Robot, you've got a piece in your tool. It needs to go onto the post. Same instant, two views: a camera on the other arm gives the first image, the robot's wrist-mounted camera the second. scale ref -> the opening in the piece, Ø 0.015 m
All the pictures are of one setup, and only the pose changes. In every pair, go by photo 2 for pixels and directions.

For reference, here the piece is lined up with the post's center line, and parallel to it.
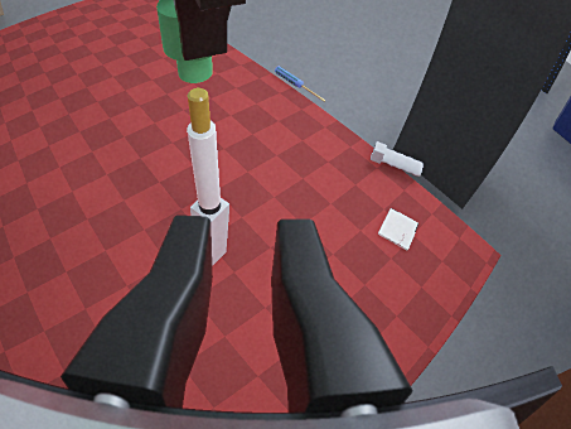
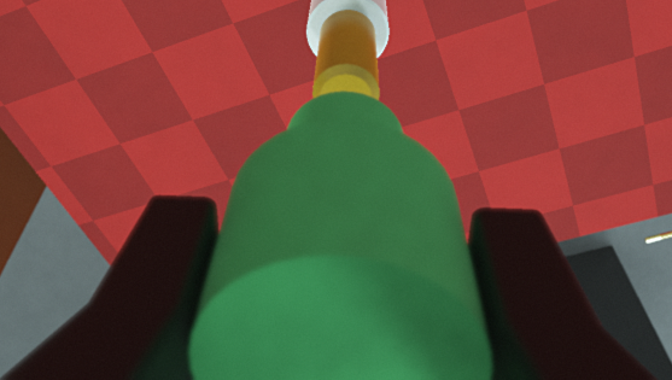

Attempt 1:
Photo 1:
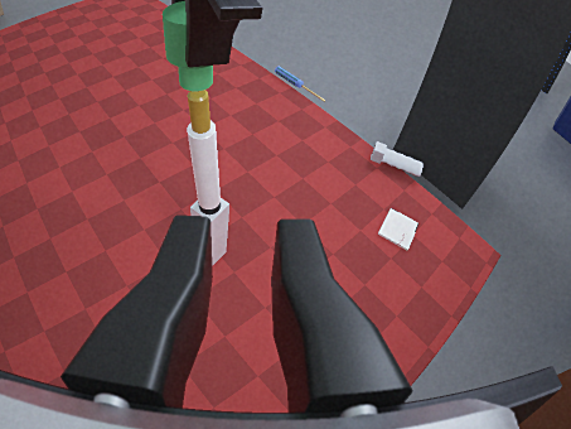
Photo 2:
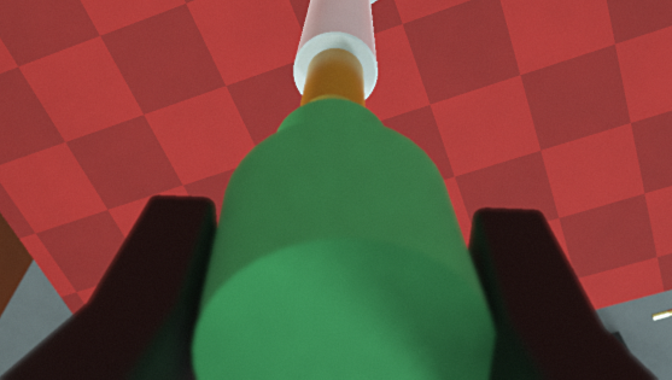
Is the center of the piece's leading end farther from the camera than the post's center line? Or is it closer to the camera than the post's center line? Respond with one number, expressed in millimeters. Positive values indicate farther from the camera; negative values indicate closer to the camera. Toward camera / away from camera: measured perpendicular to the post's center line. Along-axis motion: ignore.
-0.1
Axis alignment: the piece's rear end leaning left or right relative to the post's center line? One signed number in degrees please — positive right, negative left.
4
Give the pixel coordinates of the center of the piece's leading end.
(331, 150)
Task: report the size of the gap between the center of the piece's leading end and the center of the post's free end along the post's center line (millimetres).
9.3

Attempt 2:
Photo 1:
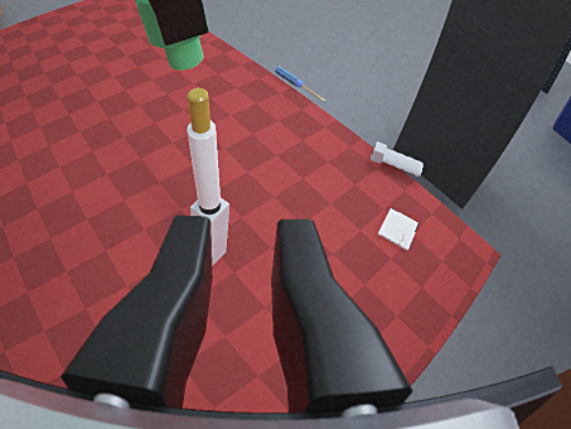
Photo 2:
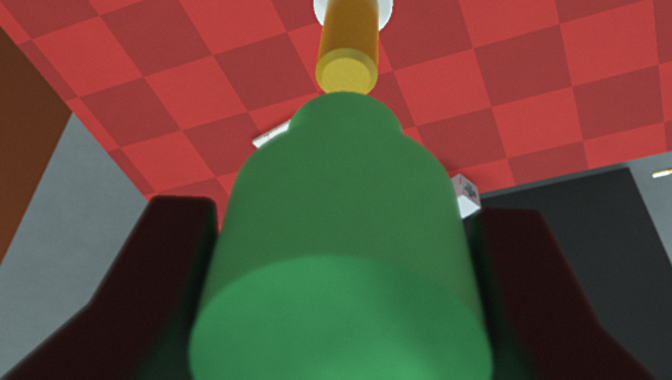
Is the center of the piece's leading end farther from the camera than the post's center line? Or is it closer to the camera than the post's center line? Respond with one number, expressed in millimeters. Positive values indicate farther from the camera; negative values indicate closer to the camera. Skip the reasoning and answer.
-4.8
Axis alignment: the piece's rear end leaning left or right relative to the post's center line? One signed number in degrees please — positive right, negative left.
2
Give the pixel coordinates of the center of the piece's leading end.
(344, 142)
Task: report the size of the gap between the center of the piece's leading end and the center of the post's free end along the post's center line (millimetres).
27.6

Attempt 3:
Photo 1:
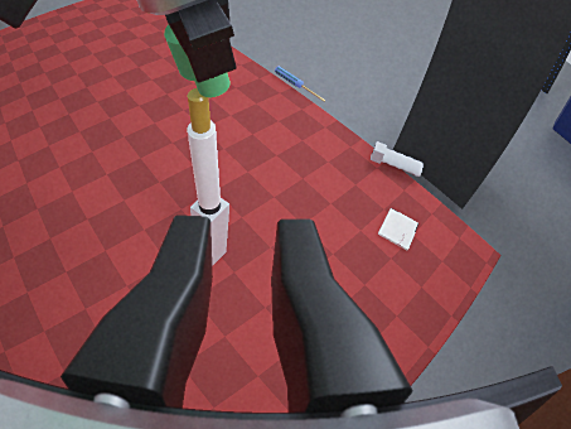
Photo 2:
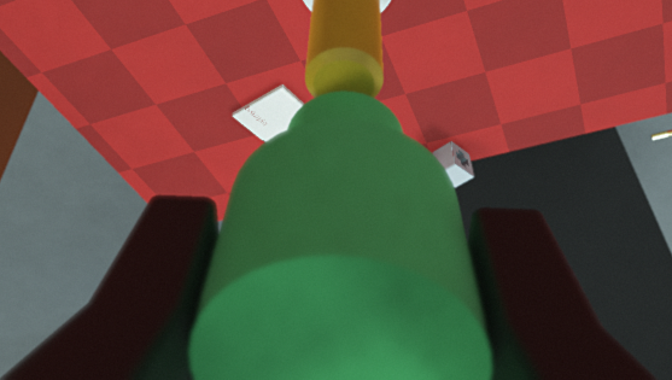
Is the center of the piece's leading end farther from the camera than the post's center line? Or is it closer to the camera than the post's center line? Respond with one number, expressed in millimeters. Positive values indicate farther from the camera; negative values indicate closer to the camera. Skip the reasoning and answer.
11.5
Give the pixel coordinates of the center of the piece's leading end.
(344, 142)
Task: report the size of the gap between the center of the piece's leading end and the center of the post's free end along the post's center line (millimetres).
2.7

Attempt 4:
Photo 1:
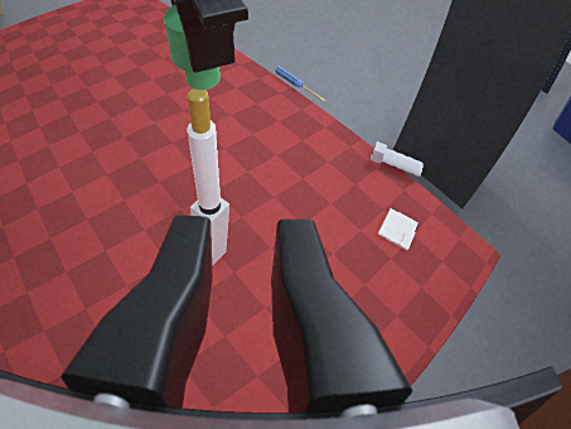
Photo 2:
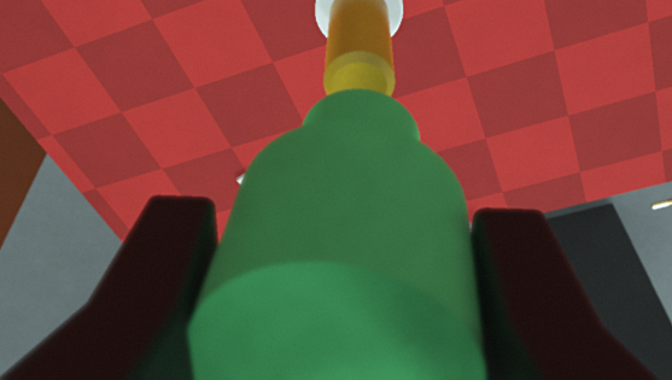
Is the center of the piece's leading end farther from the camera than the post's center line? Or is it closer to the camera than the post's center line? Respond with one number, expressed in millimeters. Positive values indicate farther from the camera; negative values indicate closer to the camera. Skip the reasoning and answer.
4.6
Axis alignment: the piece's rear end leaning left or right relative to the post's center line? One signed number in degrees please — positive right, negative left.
-4
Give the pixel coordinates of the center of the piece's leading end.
(359, 139)
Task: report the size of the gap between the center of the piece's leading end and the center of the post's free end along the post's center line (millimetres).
10.9
